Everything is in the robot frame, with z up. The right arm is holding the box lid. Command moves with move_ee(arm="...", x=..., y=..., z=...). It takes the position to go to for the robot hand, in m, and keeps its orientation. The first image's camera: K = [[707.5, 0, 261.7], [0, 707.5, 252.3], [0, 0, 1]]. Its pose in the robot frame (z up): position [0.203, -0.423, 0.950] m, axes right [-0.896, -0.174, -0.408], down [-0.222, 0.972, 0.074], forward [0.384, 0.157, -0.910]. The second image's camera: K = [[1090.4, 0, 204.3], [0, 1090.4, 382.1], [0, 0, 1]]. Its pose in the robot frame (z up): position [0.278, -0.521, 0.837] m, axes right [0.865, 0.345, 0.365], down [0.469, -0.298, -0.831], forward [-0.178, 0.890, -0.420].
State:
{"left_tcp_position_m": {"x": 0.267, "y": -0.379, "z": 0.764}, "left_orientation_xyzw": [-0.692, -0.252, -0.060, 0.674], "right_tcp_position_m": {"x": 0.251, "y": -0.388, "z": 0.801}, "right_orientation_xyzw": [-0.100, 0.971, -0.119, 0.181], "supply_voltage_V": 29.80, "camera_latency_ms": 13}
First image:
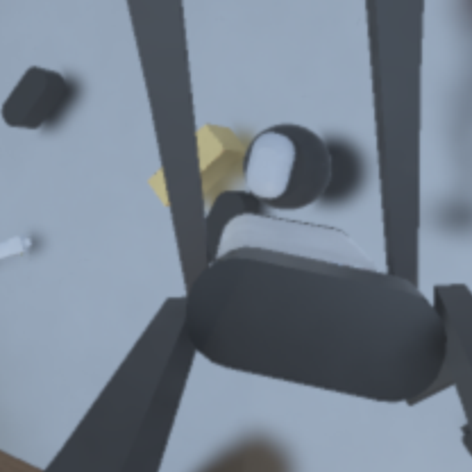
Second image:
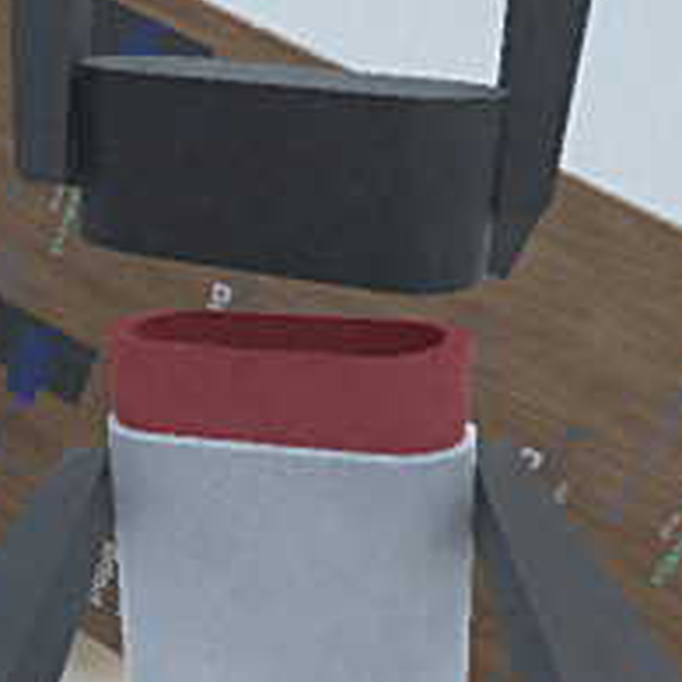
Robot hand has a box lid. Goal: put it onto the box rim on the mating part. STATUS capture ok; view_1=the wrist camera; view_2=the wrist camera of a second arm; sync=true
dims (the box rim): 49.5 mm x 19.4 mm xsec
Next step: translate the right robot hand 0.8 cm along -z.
move_ee(arm="right", x=0.251, y=-0.388, z=0.793)

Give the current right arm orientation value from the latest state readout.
[-0.100, 0.971, -0.119, 0.181]
